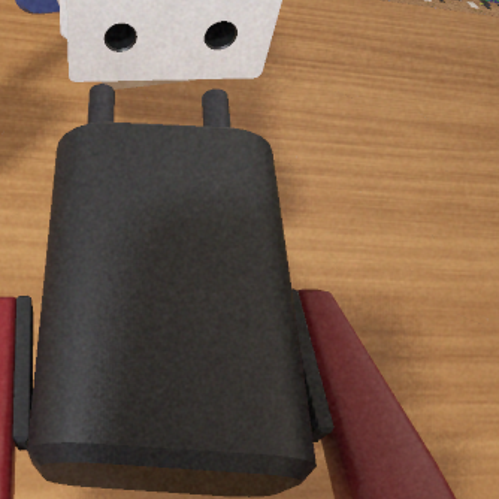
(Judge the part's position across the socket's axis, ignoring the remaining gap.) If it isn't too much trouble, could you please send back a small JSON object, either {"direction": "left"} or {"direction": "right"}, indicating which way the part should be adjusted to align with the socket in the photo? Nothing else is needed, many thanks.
{"direction": "right"}

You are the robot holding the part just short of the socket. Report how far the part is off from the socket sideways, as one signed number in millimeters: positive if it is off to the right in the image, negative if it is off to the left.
-4.2 mm

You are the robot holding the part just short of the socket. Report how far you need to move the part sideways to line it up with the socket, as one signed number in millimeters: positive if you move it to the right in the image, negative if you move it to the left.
+4.2 mm

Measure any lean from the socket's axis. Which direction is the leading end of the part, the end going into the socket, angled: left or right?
right

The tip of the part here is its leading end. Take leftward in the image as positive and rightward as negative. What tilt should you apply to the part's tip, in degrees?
8°

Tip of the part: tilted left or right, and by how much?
Right by 8°

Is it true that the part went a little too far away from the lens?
No

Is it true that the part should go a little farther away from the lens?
Yes

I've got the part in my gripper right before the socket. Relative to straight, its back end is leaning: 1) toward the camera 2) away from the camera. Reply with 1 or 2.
2
